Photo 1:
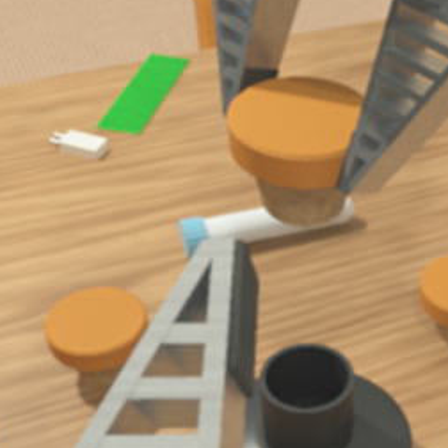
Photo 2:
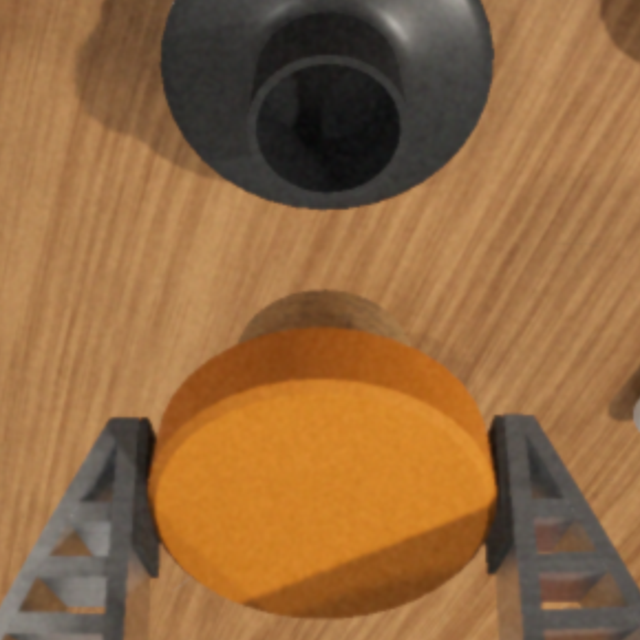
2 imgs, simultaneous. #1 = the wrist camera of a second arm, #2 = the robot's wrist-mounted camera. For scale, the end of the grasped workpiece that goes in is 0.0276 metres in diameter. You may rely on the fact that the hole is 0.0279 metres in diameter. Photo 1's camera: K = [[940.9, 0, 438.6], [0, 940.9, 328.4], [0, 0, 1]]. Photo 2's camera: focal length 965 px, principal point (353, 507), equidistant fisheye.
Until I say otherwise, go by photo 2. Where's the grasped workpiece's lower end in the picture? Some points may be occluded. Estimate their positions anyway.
(323, 361)

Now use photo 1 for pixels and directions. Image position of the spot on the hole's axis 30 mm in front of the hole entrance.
(305, 311)

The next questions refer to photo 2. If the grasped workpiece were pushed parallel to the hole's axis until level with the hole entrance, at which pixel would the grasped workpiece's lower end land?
(322, 129)

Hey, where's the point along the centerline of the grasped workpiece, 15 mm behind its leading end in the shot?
(322, 440)

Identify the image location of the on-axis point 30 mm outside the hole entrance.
(329, 202)

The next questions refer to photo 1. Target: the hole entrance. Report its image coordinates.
(307, 376)

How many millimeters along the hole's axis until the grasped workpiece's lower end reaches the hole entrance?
73.8 mm

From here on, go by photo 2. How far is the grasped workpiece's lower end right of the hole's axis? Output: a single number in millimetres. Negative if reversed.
-1.1

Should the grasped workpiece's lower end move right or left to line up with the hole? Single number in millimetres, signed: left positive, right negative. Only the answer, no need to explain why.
-1.1

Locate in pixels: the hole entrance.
(328, 130)

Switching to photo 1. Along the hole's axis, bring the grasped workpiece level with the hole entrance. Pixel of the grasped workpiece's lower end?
(309, 378)

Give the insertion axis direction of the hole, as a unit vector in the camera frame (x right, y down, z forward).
[-0.08, 0.71, 0.70]

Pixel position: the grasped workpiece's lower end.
(303, 200)

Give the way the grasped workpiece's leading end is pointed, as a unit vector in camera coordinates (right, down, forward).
[-0.10, 0.71, 0.70]

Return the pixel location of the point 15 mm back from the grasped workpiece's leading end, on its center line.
(303, 155)

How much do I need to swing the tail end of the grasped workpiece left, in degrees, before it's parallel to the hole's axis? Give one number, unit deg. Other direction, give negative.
+1
